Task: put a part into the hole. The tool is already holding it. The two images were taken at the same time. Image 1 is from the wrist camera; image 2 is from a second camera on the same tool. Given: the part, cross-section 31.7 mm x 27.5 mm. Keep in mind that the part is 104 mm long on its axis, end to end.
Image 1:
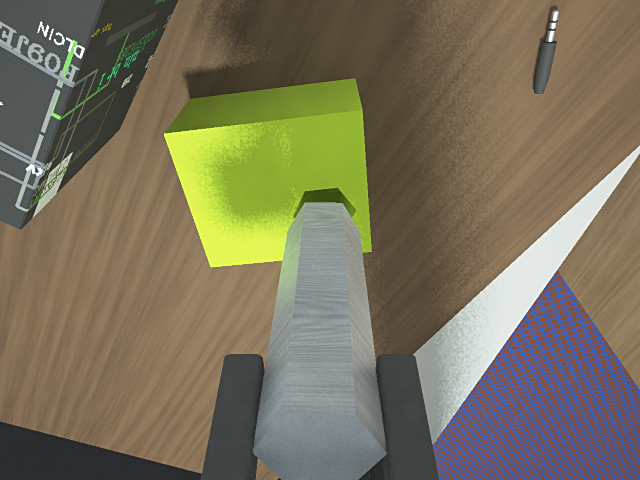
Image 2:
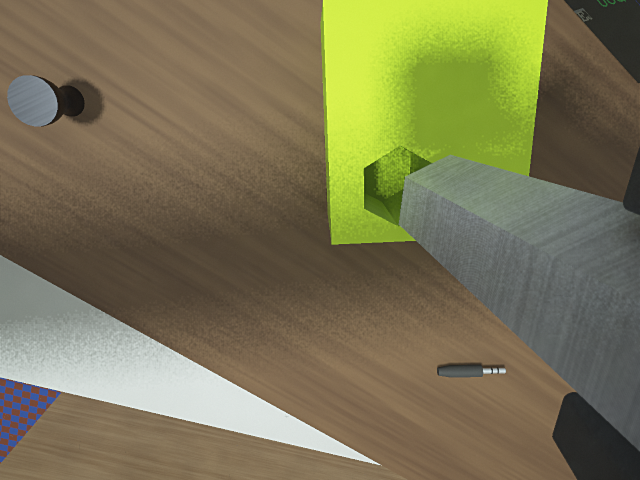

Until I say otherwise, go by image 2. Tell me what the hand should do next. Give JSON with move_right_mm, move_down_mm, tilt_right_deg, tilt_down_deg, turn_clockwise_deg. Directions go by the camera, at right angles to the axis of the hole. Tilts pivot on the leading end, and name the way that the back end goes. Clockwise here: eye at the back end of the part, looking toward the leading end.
{"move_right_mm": -8.8, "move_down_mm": 0.0, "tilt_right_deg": -5, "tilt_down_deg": 1, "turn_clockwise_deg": -7}
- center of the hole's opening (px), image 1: [324, 213]
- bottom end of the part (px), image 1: [323, 230]
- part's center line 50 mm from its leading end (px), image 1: [322, 304]
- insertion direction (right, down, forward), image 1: [0.00, -0.59, 0.81]
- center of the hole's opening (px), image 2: [399, 187]
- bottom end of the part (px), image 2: [442, 203]
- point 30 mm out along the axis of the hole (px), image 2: [417, 204]
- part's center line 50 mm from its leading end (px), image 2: [527, 252]
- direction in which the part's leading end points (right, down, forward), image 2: [-0.11, -0.30, 0.95]
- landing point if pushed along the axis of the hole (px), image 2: [421, 187]
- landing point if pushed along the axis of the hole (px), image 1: [323, 198]
